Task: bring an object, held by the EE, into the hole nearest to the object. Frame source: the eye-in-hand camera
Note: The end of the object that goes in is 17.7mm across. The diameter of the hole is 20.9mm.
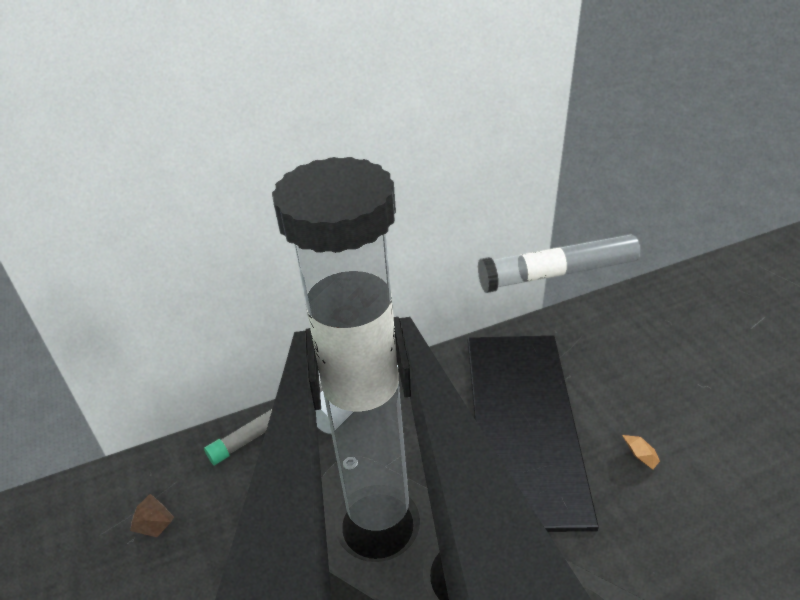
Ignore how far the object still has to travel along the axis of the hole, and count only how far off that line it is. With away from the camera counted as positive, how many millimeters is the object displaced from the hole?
-1 mm
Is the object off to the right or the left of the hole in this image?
The right
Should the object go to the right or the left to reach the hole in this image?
The left
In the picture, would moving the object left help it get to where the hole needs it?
Yes
